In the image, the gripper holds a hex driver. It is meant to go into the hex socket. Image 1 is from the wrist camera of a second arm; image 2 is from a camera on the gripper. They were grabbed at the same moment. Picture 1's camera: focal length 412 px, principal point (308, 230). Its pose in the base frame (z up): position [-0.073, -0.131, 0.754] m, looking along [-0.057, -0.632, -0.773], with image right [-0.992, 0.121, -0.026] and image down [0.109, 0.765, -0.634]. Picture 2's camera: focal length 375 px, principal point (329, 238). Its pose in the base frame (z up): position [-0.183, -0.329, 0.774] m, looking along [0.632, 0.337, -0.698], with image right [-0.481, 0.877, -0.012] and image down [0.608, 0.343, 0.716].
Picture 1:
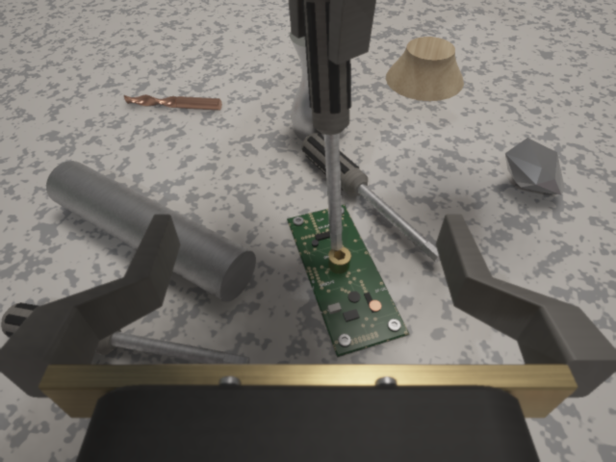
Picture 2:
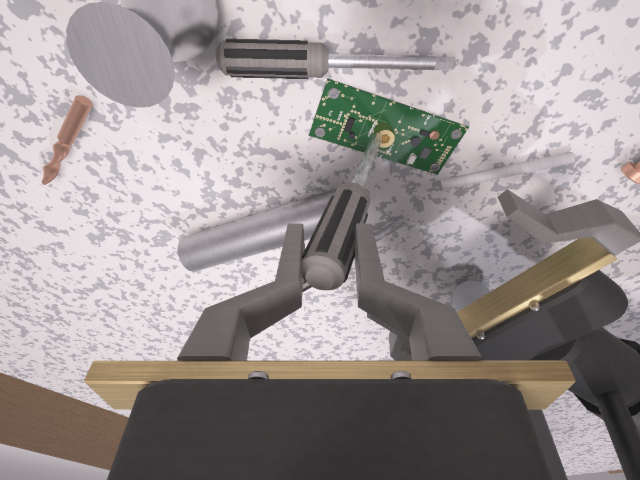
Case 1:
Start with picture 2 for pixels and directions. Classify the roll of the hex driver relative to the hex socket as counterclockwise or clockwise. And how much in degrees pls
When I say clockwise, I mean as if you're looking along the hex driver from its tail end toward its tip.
19 deg counterclockwise
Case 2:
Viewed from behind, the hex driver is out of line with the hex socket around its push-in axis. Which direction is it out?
Counterclockwise
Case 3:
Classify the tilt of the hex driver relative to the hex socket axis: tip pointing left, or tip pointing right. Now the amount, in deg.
12 deg right
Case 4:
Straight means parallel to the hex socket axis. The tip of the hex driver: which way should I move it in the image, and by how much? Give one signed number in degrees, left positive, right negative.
12°
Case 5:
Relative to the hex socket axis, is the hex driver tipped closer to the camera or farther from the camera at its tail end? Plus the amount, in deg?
10 deg closer
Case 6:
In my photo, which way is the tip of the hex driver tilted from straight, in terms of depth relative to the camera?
Away from the camera
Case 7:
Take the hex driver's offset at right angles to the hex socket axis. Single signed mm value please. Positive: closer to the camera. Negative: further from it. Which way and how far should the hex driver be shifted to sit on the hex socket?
-2
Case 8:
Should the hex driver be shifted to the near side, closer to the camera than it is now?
No
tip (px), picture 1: (336, 247)
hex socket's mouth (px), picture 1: (339, 255)
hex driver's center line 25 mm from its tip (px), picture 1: (334, 205)
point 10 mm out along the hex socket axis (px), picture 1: (340, 243)
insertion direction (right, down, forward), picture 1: [0.03, 0.63, 0.77]
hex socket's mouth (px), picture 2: (384, 139)
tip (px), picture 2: (377, 137)
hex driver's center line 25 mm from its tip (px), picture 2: (369, 157)
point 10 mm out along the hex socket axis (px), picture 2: (386, 148)
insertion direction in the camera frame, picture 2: [0.01, -0.72, 0.70]
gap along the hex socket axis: 1 mm
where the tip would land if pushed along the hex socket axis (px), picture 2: (377, 136)
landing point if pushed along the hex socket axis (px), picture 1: (336, 248)
